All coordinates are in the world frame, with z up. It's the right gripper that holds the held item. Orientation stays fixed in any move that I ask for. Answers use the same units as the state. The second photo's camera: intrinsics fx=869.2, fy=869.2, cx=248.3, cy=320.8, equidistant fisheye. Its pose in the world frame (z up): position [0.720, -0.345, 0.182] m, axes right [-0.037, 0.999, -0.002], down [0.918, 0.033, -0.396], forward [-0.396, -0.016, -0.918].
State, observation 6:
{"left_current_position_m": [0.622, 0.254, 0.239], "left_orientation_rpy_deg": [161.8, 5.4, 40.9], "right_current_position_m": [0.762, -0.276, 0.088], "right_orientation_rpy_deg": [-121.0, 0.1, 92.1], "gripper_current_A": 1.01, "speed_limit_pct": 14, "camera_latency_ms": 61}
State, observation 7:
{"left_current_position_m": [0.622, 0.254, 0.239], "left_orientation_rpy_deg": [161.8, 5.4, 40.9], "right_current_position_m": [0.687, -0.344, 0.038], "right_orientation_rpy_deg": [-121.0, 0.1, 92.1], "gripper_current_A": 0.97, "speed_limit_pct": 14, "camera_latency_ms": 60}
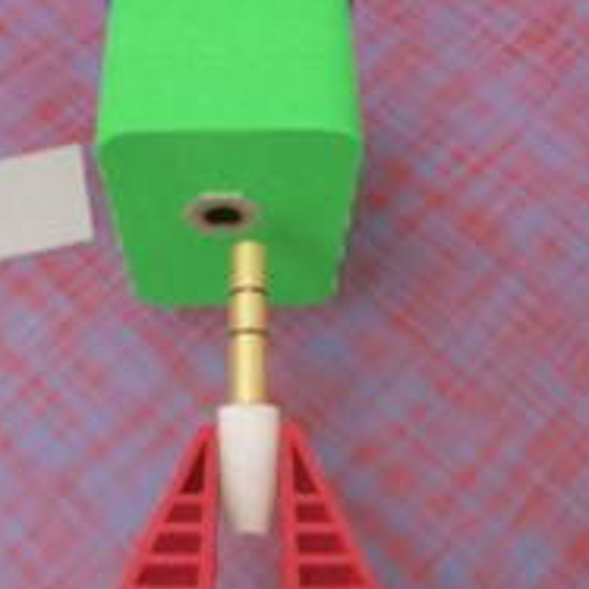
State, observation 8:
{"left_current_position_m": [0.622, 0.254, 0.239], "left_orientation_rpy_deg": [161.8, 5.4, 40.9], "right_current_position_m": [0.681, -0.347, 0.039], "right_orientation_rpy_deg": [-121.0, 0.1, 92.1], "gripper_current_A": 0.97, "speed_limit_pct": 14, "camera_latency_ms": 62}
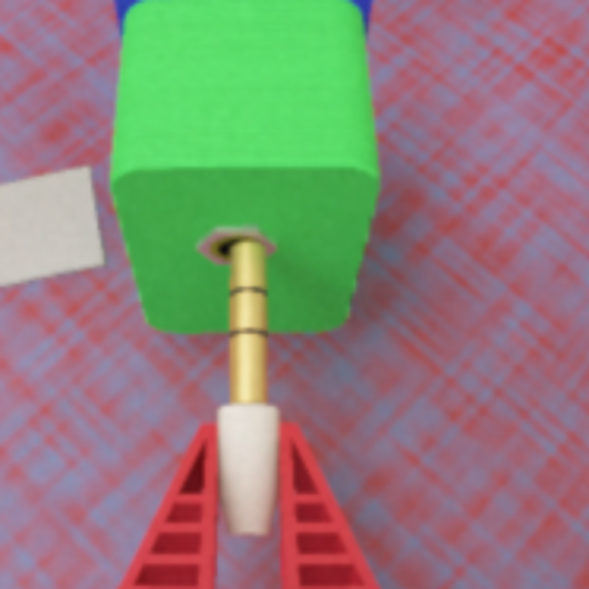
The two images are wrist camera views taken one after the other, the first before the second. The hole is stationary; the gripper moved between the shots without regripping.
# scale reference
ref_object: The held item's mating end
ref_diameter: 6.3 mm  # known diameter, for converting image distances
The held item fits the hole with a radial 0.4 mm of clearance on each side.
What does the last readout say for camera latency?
62 ms
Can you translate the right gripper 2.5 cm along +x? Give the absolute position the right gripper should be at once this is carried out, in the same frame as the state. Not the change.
[0.706, -0.347, 0.039]
